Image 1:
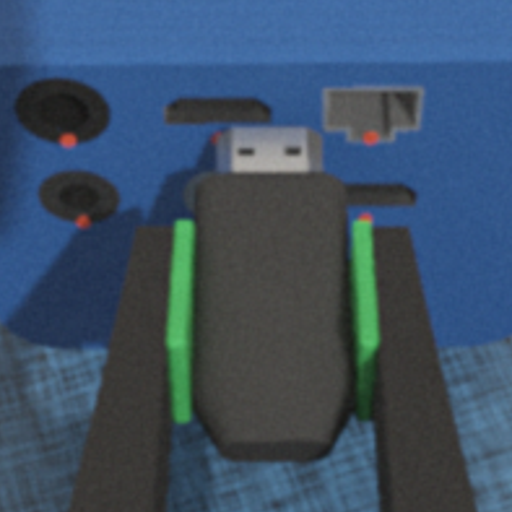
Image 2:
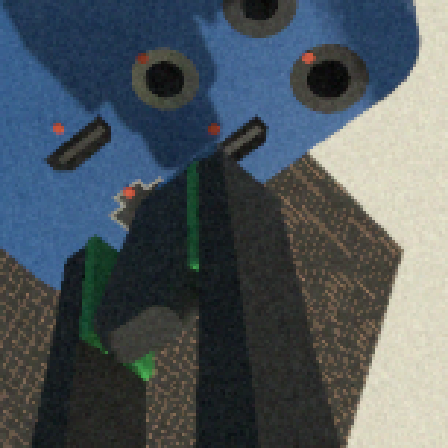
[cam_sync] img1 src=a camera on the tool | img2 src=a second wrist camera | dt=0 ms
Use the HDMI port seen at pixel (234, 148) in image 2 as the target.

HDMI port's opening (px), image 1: (217, 110)
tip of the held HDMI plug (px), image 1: (269, 136)
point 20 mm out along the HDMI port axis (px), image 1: (213, 225)
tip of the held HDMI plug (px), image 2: (196, 171)
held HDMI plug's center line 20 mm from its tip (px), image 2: (175, 233)
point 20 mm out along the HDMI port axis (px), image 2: (226, 214)
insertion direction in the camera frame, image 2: [0.11, -0.61, 0.78]
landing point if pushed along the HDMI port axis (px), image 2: (197, 162)
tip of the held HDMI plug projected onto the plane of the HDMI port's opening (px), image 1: (269, 120)
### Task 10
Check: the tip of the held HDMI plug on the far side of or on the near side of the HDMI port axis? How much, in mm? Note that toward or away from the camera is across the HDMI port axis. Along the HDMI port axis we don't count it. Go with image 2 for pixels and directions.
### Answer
far side, 4 mm
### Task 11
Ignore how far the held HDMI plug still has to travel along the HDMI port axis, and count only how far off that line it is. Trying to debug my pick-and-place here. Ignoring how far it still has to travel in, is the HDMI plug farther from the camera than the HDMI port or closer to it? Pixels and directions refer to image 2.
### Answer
Farther
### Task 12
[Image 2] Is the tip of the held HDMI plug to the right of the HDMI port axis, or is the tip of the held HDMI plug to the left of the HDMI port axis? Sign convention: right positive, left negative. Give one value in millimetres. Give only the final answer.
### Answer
-6
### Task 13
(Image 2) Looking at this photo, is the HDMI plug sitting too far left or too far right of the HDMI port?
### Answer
It's sitting too far left.
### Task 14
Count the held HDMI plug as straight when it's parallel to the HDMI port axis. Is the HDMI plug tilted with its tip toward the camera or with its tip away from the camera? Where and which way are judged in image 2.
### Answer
It's tilted 3° with its tip away from the camera.
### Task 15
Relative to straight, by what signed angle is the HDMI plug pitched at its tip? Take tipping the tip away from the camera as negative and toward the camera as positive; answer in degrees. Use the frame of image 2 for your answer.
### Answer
-3°
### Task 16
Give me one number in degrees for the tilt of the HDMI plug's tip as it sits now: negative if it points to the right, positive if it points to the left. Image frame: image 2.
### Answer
-4°
